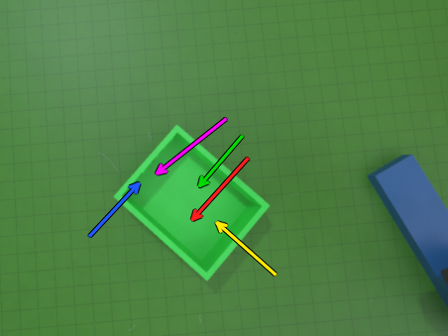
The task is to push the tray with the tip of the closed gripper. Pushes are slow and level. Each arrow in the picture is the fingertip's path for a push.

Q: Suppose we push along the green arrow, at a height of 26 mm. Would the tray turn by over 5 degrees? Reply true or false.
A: false
